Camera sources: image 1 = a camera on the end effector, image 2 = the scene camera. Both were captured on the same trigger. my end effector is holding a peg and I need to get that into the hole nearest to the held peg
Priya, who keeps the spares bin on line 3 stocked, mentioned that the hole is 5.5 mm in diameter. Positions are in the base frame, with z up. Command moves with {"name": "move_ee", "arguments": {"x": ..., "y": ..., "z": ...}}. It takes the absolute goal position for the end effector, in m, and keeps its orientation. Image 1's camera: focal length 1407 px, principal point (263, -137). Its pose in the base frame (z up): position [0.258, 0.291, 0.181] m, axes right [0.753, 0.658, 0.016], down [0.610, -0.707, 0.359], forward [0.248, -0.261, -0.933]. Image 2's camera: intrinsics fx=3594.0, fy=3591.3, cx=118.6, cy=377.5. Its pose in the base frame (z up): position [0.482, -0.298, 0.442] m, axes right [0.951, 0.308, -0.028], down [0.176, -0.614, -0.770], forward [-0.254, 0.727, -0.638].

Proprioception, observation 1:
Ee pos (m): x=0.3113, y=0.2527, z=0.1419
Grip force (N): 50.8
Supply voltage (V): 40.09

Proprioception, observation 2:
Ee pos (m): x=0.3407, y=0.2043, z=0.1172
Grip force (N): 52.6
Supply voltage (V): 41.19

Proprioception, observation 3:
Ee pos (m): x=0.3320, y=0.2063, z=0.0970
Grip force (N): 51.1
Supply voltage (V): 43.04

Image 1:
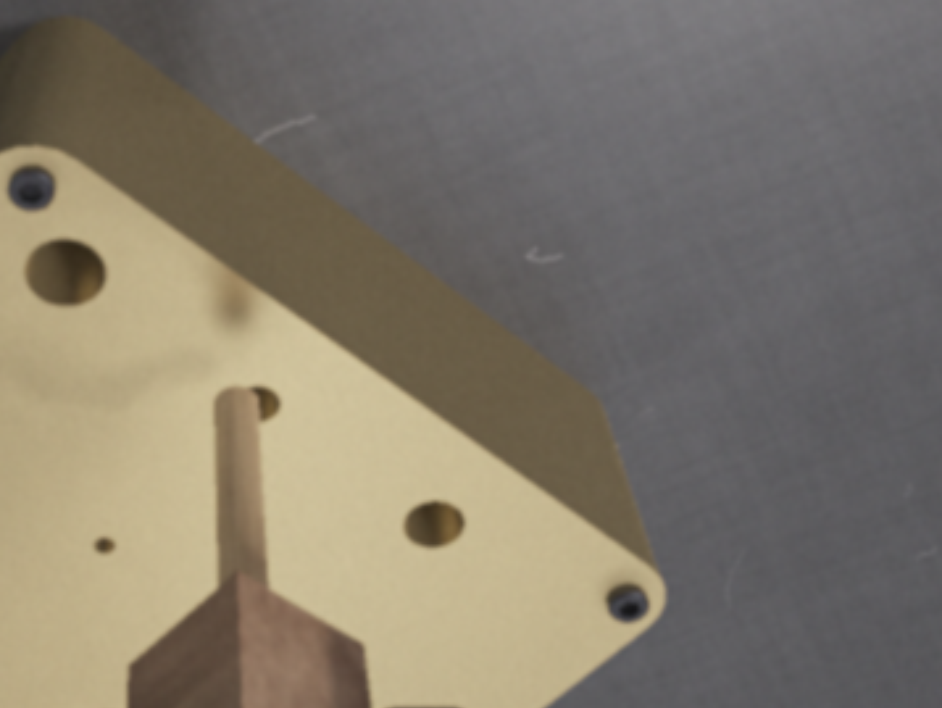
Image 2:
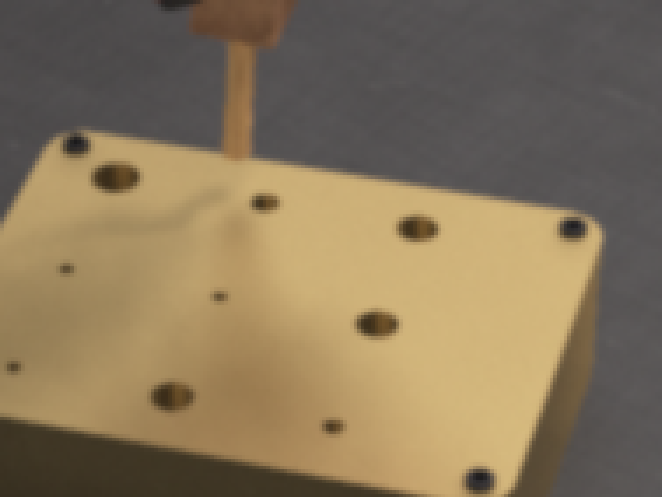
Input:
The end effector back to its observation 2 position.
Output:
{"name": "move_ee", "arguments": {"x": 0.3407, "y": 0.2043, "z": 0.1172}}

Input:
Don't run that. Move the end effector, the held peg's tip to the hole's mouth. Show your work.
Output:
Now at x=0.3320, y=0.2063, z=0.0970
Move by x=0.0065, y=-0.0036, z=-0.0068
x: 0.3320 + 0.0065 = 0.3385
y: 0.2063 - 0.0036 = 0.2027
z: 0.0970 - 0.0068 = 0.0902
=> {"name": "move_ee", "arguments": {"x": 0.3385, "y": 0.2027, "z": 0.0902}}
